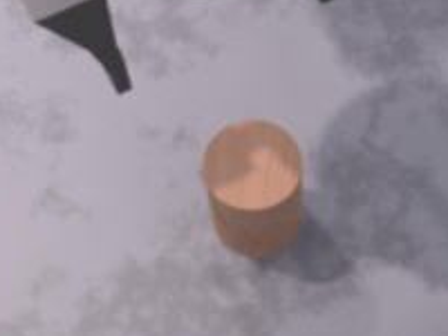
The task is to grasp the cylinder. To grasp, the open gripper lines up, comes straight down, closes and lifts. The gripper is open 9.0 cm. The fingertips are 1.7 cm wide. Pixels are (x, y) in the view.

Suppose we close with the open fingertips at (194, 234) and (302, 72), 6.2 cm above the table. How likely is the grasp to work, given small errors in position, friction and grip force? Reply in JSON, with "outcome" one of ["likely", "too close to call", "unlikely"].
{"outcome": "unlikely"}
